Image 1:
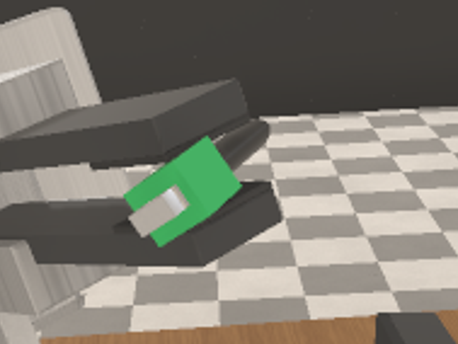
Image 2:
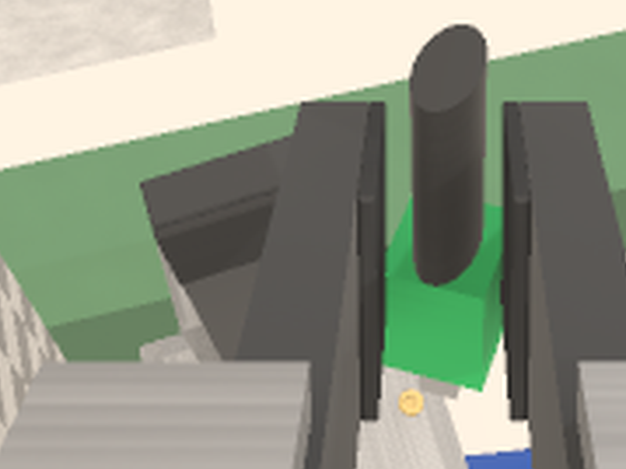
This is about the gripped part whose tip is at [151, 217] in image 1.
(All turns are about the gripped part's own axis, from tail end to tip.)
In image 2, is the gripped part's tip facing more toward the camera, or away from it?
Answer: Away

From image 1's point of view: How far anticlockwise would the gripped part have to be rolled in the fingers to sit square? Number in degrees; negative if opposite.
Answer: -17.9

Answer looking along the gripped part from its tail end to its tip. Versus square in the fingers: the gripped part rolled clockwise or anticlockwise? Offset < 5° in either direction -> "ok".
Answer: Clockwise
